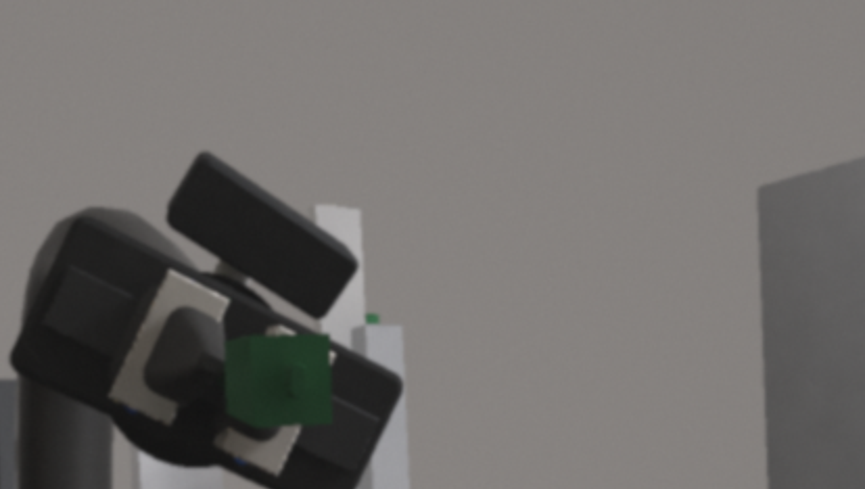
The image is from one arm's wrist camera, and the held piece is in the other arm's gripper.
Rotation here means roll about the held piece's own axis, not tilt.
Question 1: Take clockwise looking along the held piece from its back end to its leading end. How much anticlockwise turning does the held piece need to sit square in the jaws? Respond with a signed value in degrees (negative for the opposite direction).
28

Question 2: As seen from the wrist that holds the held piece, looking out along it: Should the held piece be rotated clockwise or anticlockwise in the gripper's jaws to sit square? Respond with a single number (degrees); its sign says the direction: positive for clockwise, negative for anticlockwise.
-28

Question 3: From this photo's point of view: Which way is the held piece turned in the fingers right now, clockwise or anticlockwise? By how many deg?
28° anticlockwise

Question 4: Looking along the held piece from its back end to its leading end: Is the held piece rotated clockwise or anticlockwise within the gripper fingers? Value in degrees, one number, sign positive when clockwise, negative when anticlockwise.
28
